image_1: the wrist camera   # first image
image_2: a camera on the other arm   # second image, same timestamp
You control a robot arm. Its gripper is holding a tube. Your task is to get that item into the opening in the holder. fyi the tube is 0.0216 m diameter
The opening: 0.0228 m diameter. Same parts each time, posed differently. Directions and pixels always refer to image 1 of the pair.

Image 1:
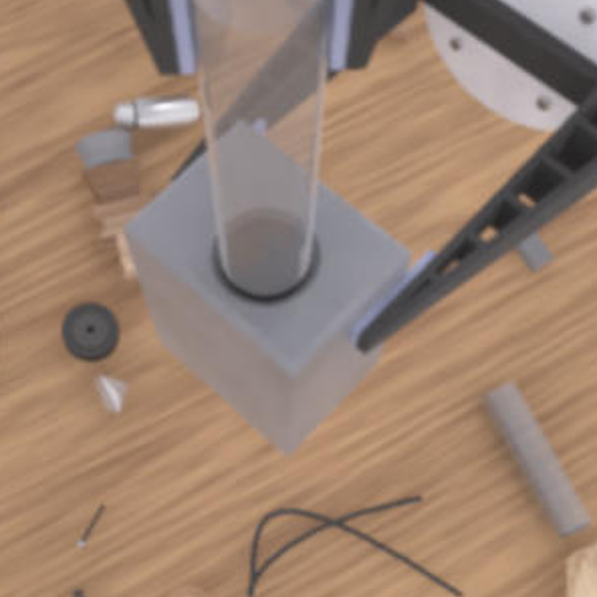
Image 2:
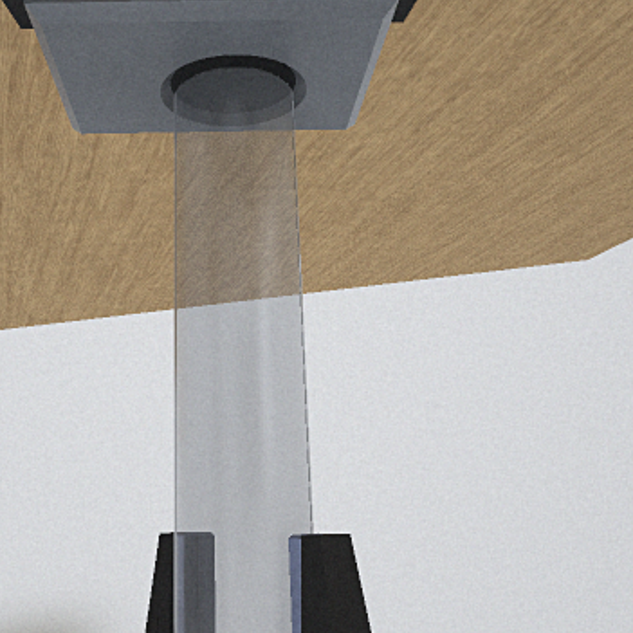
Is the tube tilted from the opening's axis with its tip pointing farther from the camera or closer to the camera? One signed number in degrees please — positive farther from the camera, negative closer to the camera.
0
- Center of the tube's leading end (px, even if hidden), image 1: [265, 255]
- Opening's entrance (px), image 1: [265, 256]
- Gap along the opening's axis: 0.2 mm

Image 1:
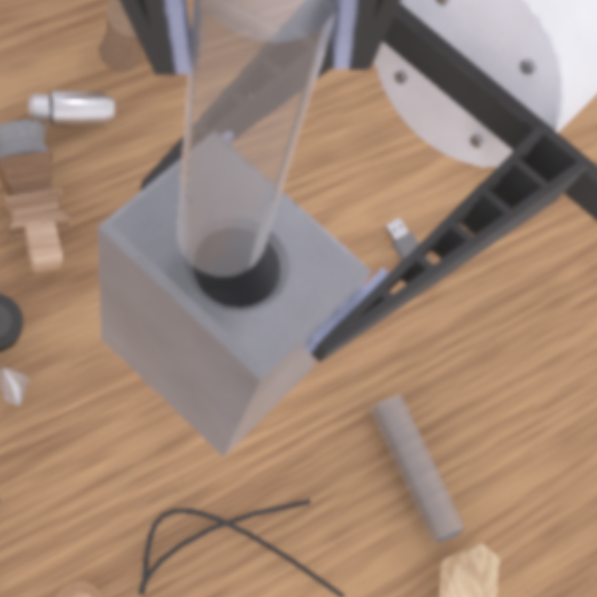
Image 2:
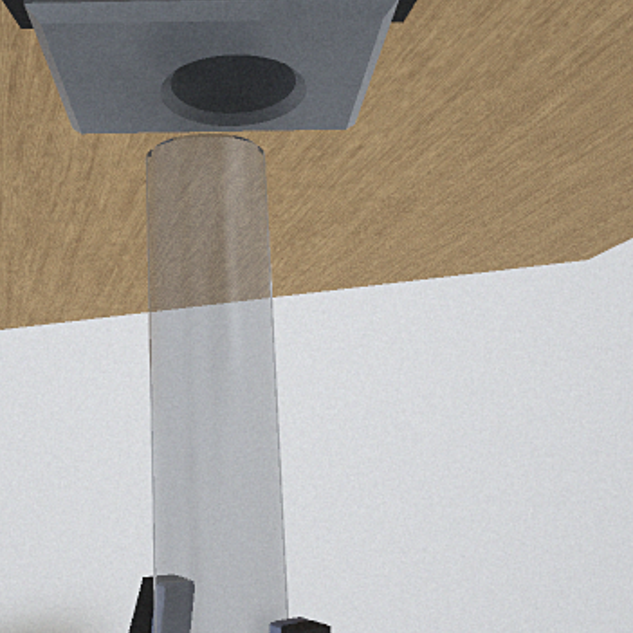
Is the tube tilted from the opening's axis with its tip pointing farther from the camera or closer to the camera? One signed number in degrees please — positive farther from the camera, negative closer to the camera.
4
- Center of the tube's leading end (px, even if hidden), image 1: [221, 236]
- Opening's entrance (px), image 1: [237, 263]
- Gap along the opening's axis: 10.7 mm

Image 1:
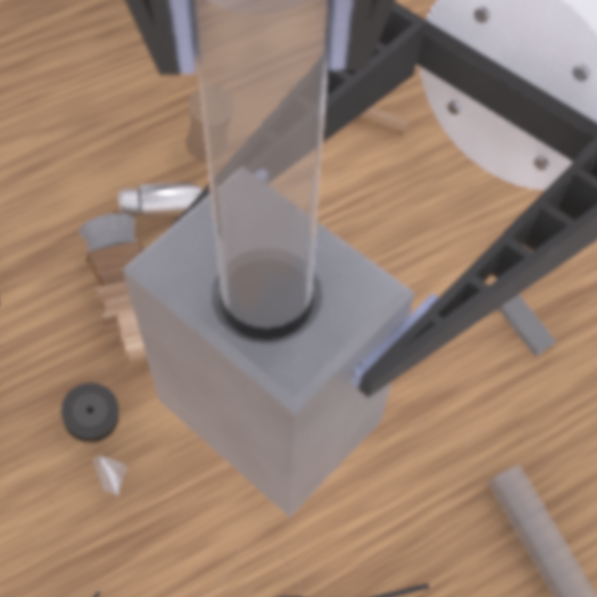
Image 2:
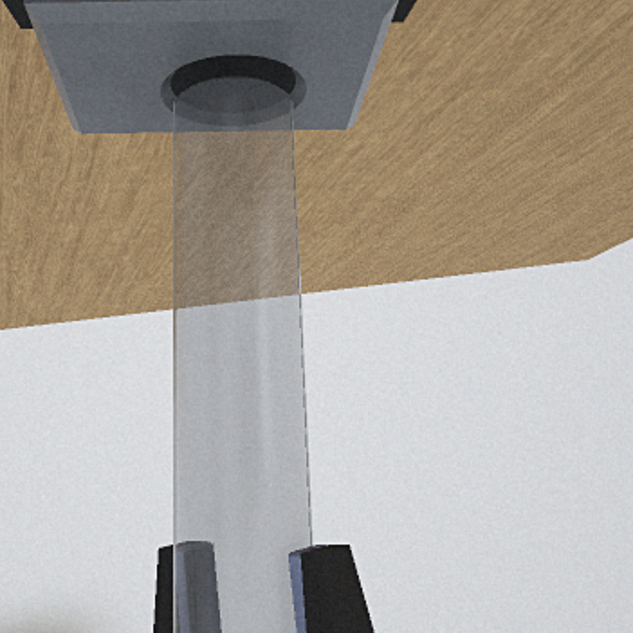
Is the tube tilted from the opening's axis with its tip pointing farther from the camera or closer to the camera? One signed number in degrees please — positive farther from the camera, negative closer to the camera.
0
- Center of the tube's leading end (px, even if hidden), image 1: [266, 289]
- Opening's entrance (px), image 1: [266, 294]
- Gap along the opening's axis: 2.1 mm

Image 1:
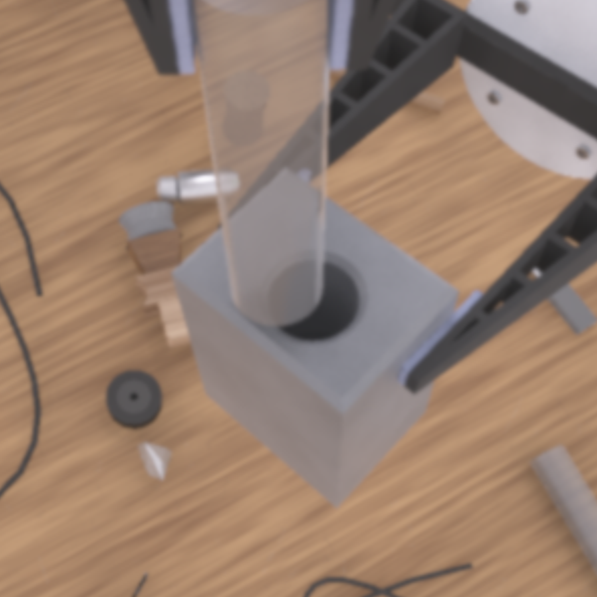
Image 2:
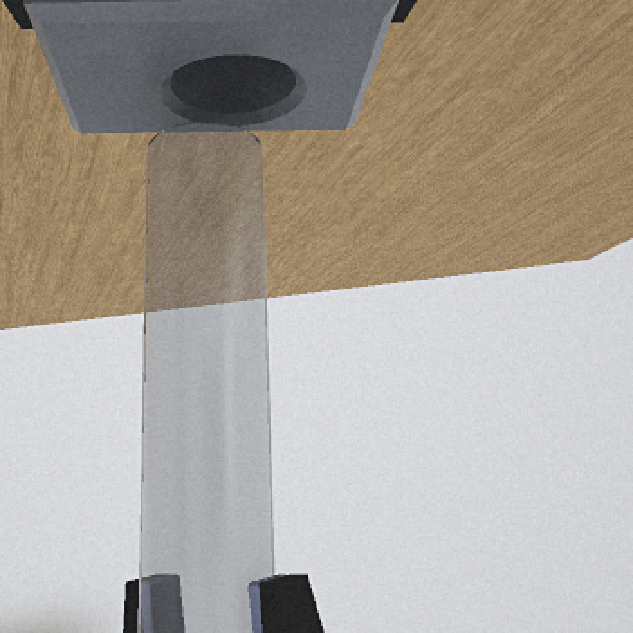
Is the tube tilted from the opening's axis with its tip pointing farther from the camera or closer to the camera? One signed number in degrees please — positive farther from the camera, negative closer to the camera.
-1
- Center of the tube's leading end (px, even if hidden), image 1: [276, 288]
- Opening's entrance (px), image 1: [313, 296]
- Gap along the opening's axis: 7.0 mm
